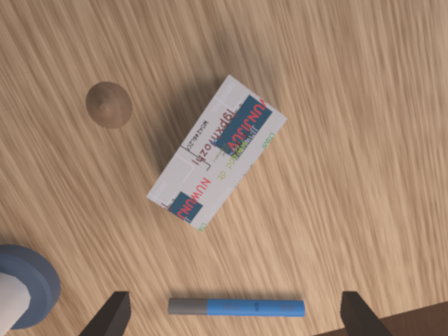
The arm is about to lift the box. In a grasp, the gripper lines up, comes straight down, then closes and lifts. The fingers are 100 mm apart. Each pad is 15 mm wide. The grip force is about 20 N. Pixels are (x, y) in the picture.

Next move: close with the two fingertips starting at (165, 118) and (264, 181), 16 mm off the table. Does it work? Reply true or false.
true
